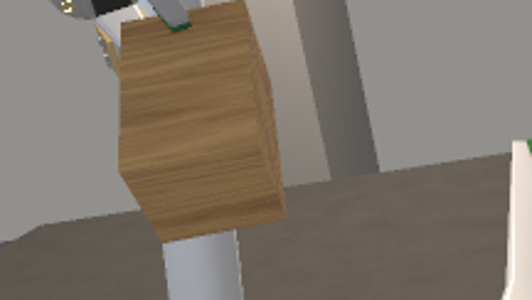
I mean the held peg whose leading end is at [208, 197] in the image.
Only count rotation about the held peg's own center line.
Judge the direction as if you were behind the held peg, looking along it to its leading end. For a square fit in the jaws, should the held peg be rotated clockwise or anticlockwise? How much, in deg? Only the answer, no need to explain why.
4° anticlockwise
